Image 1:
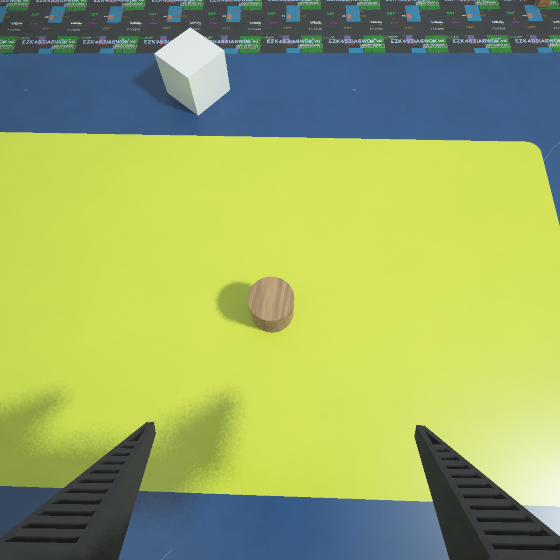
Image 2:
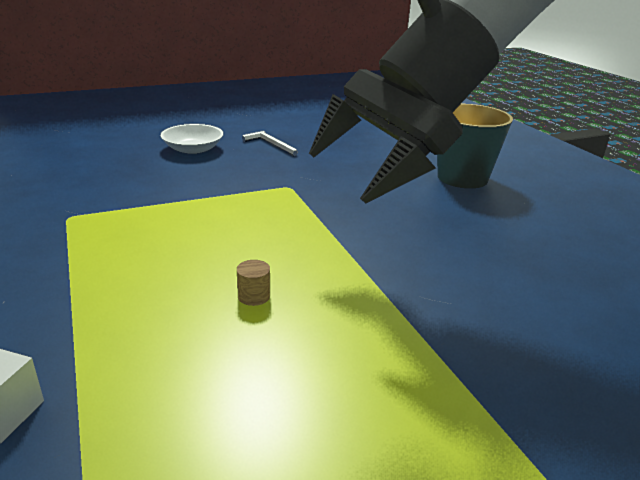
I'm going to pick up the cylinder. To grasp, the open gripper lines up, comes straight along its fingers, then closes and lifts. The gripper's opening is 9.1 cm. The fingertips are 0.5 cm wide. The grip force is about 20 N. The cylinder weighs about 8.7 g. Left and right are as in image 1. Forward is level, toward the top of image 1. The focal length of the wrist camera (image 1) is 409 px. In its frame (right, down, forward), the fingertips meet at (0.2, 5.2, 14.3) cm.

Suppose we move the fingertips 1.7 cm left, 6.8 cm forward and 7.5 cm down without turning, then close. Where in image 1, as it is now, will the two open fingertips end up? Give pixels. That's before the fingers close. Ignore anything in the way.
(176, 307) and (333, 309)

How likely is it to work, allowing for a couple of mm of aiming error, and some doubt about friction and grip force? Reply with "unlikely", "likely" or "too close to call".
too close to call

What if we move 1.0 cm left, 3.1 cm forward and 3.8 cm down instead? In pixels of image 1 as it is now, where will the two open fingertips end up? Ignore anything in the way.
(164, 360) and (360, 362)

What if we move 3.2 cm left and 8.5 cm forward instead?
(104, 216) and (316, 217)

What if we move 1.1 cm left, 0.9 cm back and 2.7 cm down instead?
(146, 454) and (371, 456)
